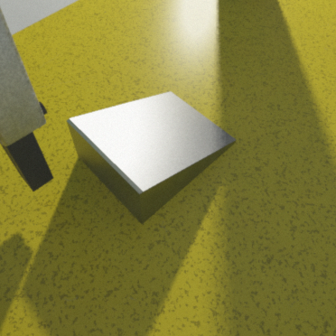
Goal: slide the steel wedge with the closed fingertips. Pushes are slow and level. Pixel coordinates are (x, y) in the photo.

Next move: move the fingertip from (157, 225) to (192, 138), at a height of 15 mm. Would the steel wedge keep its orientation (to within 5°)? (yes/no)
no
